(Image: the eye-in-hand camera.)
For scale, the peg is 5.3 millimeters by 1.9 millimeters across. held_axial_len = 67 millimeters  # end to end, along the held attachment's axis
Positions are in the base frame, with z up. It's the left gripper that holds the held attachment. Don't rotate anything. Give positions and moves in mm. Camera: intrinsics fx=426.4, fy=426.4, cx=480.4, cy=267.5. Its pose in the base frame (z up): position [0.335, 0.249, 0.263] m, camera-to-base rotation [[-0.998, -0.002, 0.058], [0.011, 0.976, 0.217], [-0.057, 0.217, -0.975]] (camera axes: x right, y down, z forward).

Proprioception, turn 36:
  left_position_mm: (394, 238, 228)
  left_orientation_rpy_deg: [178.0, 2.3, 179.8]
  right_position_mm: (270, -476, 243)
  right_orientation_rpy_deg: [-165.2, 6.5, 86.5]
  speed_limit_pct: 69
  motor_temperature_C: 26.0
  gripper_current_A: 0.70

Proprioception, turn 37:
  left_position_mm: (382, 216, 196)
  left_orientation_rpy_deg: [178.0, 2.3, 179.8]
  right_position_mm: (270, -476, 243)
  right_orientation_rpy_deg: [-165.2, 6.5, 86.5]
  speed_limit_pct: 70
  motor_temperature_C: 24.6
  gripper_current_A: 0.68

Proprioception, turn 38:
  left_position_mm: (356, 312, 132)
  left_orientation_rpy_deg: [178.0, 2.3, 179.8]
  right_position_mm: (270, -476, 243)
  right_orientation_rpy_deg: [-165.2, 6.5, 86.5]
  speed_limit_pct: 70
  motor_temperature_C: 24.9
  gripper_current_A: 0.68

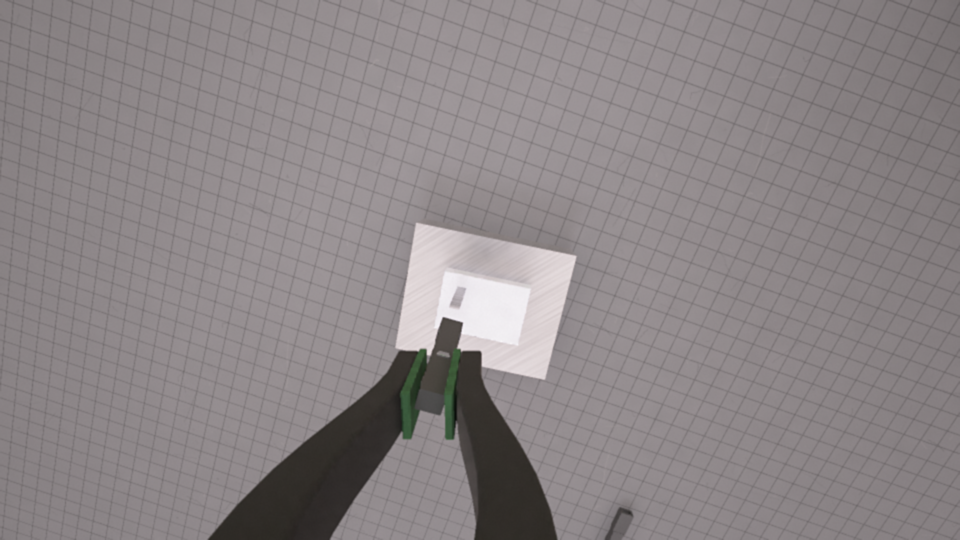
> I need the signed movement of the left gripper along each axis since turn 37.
(-26, 96, -64)
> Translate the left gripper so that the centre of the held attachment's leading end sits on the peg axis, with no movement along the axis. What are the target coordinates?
(358, 312, 132)
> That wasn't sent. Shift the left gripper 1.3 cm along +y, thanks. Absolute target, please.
(356, 325, 132)
